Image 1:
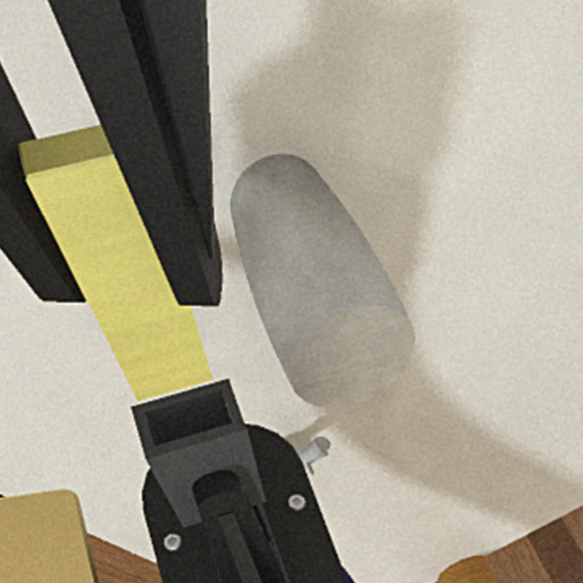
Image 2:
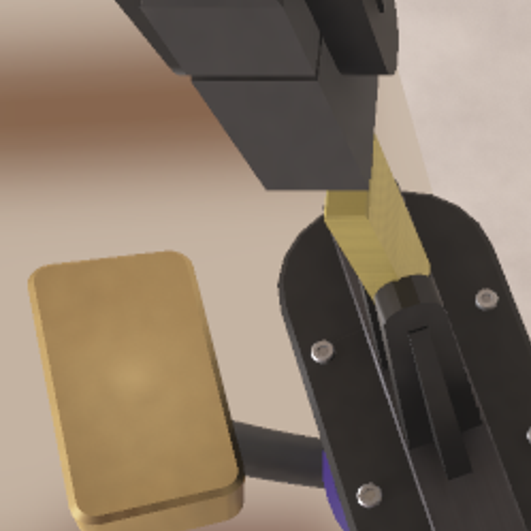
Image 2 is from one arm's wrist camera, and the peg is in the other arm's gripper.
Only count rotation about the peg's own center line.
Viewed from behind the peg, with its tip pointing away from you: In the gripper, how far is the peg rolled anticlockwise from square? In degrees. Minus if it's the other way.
21
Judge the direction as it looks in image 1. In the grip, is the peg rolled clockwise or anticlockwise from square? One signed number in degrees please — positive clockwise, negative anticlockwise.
-21
